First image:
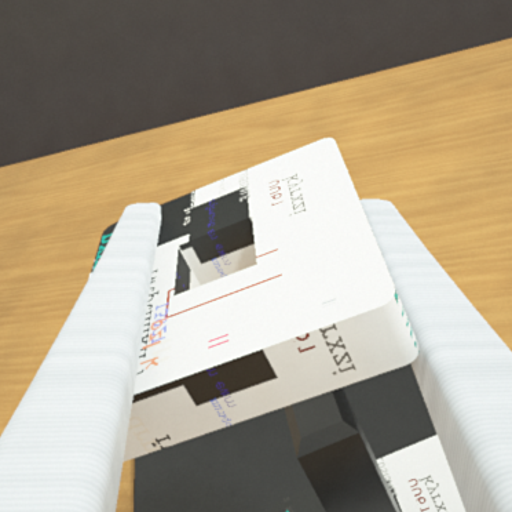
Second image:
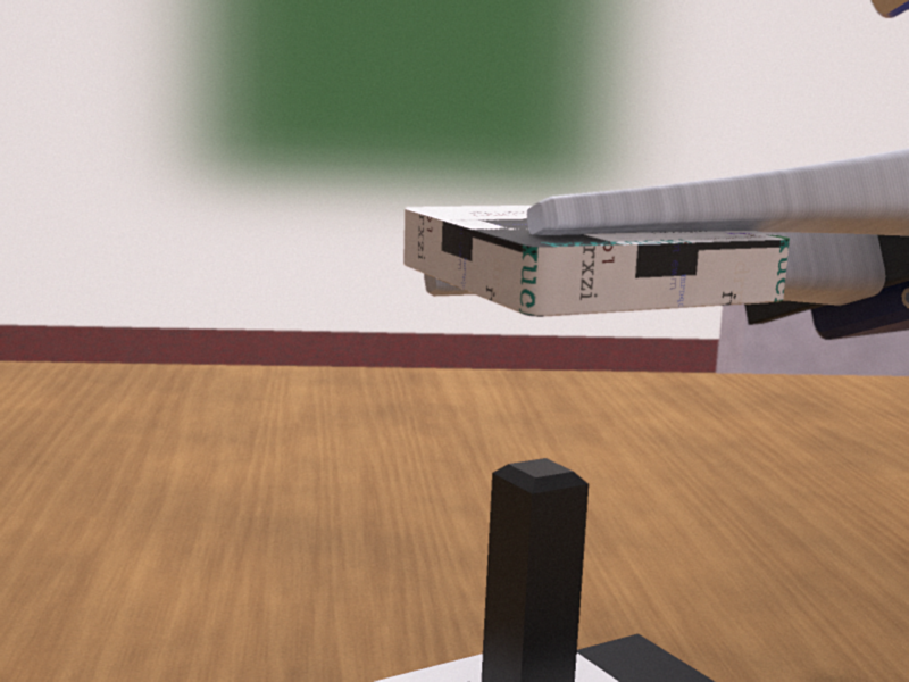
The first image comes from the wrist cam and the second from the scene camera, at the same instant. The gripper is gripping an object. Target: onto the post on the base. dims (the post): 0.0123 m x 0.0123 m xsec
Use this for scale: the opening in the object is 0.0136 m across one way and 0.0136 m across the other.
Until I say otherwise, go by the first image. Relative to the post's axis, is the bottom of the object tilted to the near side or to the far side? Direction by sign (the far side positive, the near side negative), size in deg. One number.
-1
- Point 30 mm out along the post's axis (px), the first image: (257, 293)
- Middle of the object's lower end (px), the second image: (583, 281)
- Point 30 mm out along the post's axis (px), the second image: (551, 299)
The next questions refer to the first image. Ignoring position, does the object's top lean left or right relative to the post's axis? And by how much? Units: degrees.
Left, 1°
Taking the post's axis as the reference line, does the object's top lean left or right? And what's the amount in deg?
Left, 1°
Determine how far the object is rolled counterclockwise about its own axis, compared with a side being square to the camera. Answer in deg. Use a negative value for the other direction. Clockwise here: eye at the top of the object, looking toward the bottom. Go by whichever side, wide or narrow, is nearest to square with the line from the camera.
-16
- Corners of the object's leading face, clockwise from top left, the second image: (398, 263), (622, 255), (789, 301), (529, 318)
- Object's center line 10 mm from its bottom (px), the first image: (215, 255)
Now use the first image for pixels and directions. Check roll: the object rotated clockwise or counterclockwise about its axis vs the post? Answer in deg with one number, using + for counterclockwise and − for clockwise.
-6
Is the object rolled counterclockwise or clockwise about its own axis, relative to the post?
Clockwise
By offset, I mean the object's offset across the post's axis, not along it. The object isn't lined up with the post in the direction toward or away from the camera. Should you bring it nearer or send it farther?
Farther
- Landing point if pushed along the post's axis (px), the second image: (570, 468)
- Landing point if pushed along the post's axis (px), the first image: (309, 437)
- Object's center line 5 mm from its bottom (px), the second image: (585, 252)
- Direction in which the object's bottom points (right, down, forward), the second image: [-0.04, 0.97, 0.23]
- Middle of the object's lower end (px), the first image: (240, 302)
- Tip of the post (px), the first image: (316, 411)
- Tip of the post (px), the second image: (540, 467)
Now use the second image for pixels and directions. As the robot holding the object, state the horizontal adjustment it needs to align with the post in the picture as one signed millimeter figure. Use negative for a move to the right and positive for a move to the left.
+5.3 mm
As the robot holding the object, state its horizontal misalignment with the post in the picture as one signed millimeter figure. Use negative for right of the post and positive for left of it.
-5.3 mm
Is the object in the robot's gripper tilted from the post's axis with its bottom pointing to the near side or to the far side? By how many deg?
Far side, 1°
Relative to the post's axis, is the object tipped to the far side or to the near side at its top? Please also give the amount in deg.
Near side, 1°
